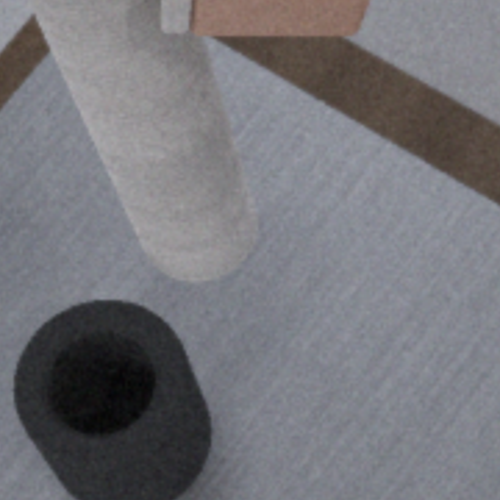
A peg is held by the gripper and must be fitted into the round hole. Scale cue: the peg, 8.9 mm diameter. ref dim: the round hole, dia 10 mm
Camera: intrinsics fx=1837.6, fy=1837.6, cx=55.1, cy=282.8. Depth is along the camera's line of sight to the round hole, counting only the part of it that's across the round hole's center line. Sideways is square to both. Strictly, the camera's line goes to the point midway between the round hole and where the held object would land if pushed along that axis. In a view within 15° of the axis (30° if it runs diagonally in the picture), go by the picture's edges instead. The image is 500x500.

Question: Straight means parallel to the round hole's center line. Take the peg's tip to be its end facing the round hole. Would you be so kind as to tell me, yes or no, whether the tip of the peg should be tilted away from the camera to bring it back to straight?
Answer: No
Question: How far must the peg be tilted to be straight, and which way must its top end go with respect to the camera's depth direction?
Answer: 2 degrees, top end away from the camera
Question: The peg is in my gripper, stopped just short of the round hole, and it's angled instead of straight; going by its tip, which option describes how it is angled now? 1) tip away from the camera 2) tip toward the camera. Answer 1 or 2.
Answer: 1
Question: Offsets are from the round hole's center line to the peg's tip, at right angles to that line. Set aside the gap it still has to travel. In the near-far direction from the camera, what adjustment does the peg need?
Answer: Move it farther from the camera.
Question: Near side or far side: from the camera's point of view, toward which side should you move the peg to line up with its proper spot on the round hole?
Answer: Far side
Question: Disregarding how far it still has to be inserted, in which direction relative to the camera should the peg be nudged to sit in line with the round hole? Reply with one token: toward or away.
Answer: away
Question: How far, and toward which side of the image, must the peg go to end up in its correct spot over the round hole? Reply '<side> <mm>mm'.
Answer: left 12.4mm
